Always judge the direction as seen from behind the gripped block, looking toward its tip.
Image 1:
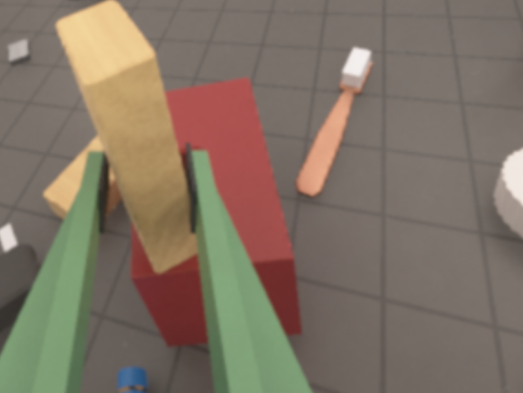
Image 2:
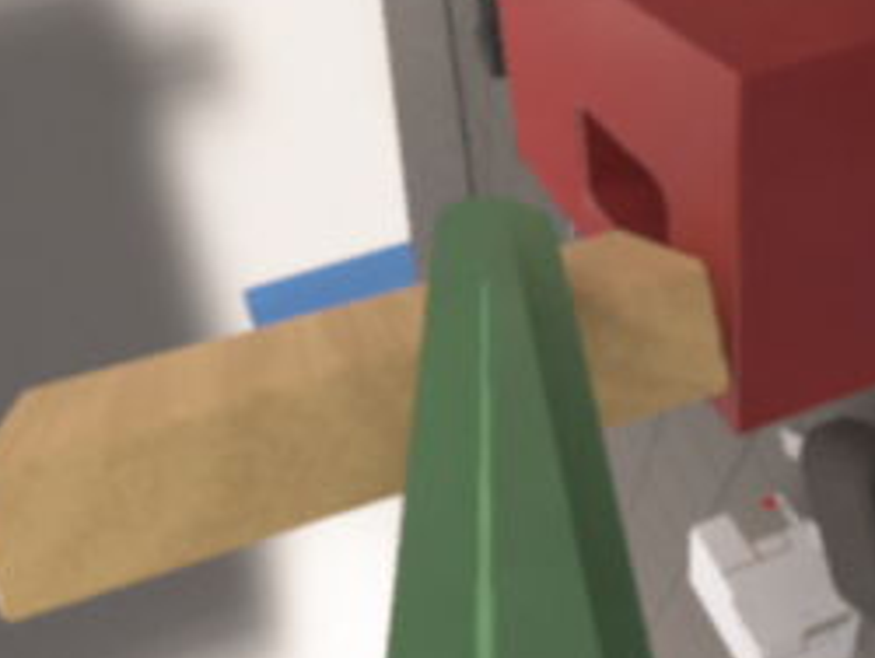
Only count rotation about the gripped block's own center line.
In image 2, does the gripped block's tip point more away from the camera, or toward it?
Away

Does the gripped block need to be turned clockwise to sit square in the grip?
Yes

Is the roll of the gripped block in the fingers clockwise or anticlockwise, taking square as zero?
Anticlockwise
